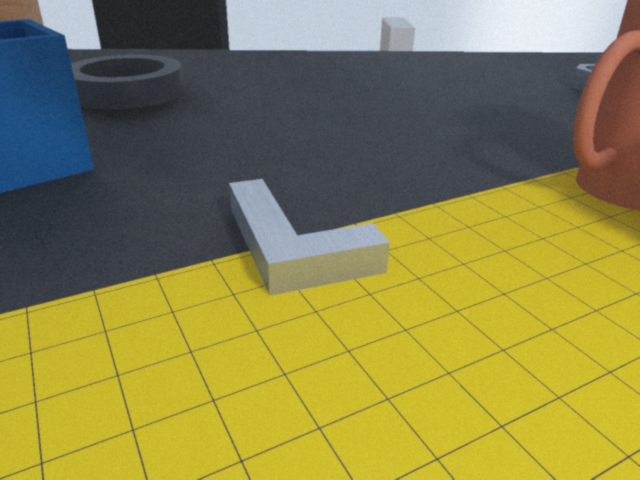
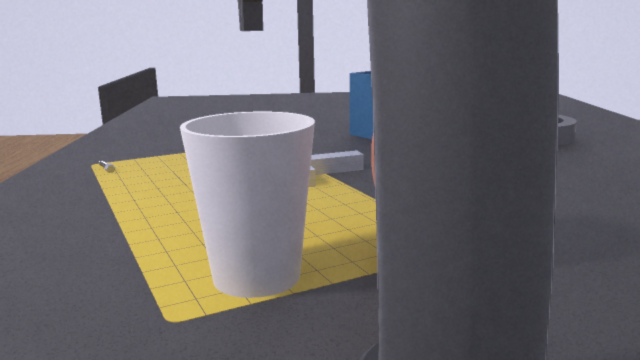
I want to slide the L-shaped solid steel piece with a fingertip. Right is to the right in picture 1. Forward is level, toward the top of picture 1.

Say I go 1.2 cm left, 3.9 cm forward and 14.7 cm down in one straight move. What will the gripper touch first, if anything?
The L-shaped solid steel piece
